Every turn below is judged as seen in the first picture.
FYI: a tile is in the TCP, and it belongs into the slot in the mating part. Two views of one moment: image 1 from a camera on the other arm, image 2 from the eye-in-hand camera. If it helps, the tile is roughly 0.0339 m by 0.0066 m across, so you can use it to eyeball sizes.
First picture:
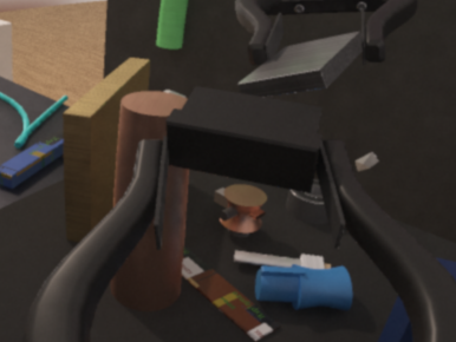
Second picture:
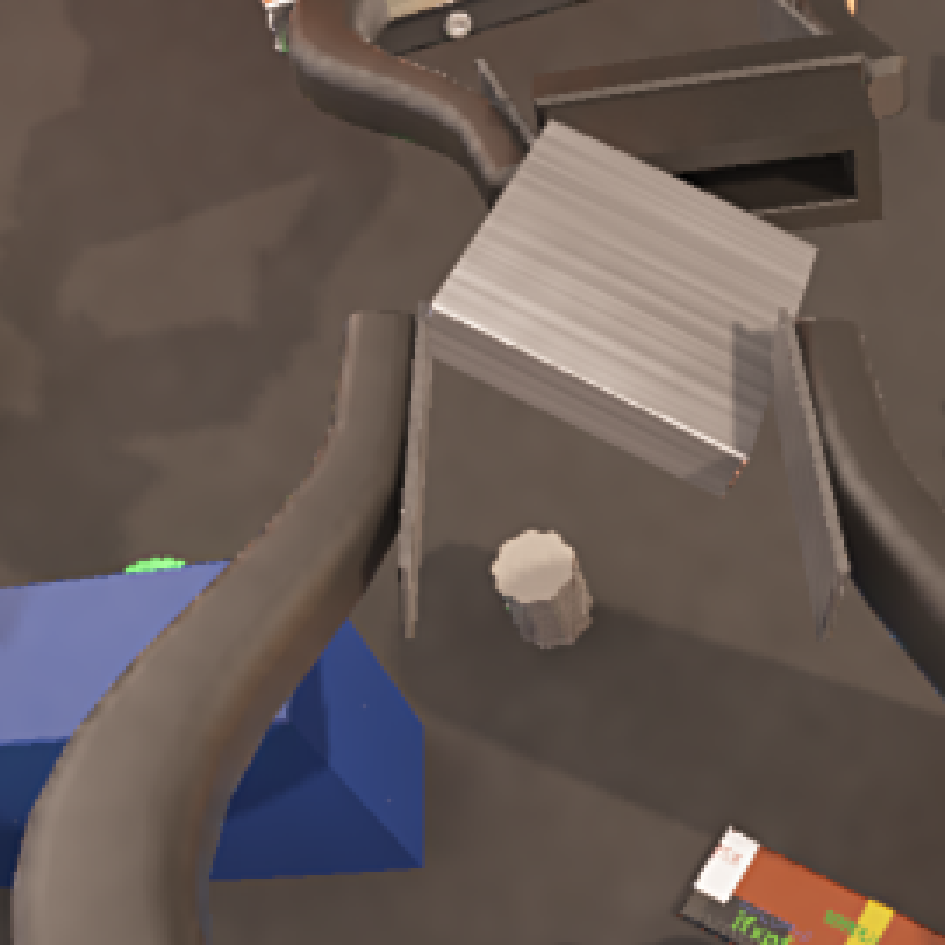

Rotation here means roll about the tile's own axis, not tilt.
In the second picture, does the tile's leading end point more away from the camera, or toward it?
away
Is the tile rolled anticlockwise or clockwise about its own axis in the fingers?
anticlockwise
